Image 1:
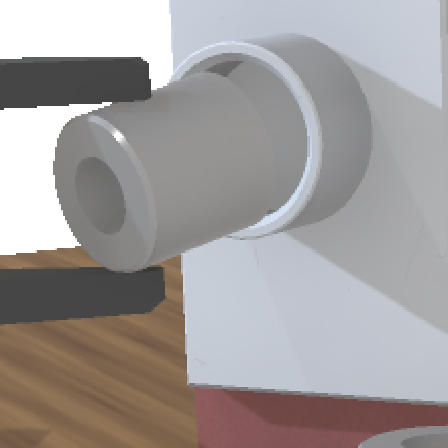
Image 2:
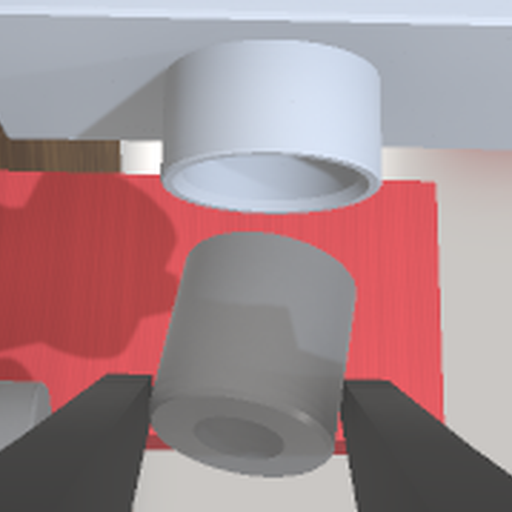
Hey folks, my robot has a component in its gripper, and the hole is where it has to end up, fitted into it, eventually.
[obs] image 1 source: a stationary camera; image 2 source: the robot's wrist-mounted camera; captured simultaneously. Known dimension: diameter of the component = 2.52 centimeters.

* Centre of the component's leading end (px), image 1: (222, 150)
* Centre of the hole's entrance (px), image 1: (236, 141)
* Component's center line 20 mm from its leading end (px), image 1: (122, 187)
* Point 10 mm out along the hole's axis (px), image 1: (202, 149)
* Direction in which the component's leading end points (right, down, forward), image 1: [0.77, -0.36, 0.52]
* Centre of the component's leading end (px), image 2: (269, 281)
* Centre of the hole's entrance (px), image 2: (270, 185)
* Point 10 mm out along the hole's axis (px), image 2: (270, 253)
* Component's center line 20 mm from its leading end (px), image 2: (244, 408)
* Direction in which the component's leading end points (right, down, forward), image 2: [0.19, -0.76, 0.62]
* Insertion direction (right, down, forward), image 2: [0.02, -0.94, 0.35]
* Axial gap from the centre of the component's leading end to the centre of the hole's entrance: 13 mm
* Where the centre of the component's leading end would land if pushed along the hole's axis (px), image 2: (270, 196)
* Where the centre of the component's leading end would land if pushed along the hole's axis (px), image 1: (265, 140)
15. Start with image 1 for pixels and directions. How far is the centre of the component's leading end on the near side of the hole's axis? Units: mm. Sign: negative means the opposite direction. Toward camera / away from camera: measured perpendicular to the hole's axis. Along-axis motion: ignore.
+6
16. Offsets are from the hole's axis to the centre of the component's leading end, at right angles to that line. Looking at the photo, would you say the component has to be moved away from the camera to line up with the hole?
Yes
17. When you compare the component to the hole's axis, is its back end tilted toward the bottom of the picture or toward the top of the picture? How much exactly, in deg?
Down, 6°
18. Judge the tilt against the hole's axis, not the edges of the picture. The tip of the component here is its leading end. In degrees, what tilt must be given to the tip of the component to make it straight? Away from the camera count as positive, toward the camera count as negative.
+20°
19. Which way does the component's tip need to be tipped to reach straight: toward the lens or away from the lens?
Away from the lens, by 20°.
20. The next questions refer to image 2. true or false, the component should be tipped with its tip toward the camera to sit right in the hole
true
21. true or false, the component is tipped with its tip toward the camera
false
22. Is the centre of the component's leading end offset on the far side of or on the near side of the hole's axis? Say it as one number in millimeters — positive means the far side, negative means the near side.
+6
